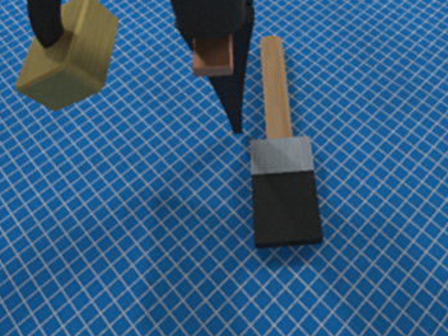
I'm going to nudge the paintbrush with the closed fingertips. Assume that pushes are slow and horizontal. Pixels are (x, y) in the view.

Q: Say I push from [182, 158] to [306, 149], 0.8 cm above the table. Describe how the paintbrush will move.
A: It slides, and turns counterclockwise by about 15° (seen from above).
